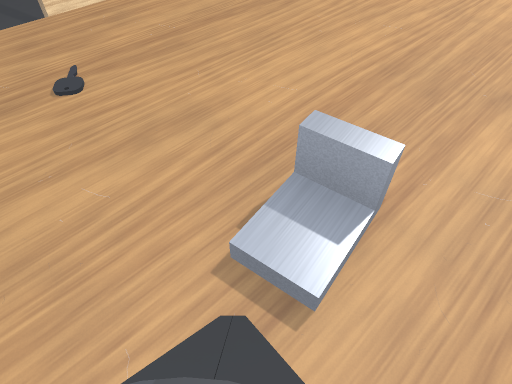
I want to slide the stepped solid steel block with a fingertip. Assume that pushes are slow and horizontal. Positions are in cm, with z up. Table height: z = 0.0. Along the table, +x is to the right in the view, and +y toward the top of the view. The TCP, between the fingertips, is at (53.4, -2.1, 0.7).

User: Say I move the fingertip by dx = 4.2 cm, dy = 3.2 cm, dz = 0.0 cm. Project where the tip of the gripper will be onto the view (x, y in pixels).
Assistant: (320, 257)

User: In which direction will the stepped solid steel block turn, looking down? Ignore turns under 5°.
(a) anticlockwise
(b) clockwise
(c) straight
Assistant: a

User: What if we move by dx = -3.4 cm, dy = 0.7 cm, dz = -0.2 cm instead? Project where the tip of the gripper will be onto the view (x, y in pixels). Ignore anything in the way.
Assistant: (159, 308)

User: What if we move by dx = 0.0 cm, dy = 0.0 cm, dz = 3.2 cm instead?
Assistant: (228, 288)

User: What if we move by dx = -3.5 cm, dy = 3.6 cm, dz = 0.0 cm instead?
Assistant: (167, 250)
